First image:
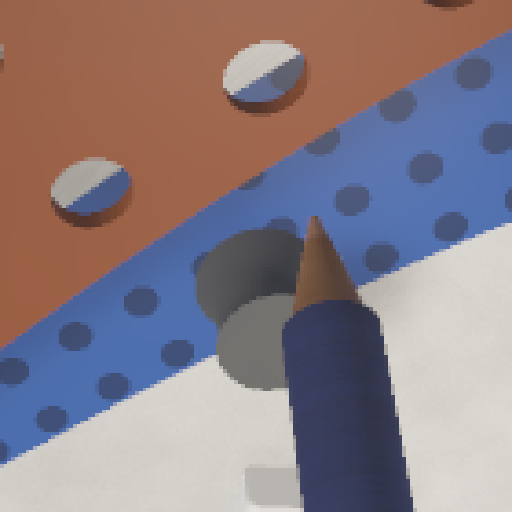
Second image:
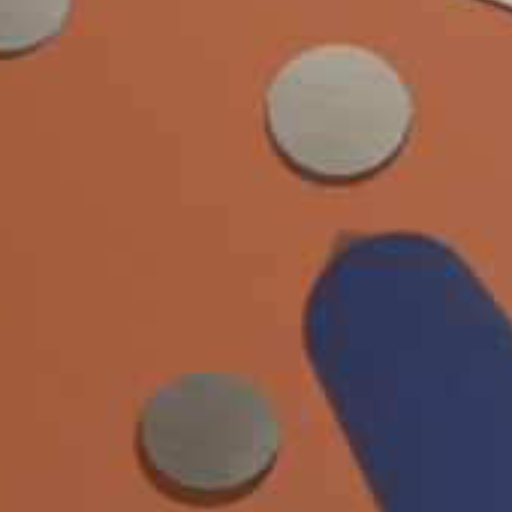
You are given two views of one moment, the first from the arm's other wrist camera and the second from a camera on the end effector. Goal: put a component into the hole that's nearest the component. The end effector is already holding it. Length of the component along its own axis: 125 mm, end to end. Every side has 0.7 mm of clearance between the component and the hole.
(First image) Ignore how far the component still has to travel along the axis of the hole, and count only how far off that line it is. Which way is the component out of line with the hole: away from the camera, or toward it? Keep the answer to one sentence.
It is out of line away from the camera.

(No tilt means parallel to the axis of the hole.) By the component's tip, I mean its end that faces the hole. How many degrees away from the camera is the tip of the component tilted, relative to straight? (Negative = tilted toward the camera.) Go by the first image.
-7.0°

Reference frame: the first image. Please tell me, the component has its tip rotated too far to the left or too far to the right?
Too far to the right.

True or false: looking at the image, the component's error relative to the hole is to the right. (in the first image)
False

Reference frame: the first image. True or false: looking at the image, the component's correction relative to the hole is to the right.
True
